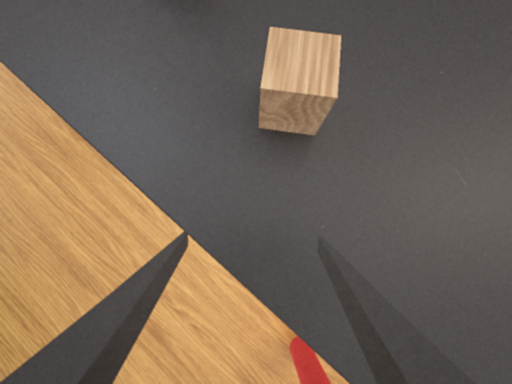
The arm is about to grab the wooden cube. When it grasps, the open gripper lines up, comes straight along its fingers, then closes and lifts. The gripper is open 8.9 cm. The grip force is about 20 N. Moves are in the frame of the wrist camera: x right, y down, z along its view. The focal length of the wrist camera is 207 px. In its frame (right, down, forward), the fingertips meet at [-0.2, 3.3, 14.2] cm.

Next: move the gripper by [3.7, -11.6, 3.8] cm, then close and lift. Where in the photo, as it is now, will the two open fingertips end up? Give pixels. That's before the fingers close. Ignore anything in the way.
[245, 95] and [347, 99]

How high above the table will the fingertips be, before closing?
2.3 cm

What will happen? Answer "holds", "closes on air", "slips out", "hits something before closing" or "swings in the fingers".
holds

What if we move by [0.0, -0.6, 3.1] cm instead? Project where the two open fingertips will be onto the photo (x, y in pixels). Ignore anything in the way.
[200, 222] and [306, 227]
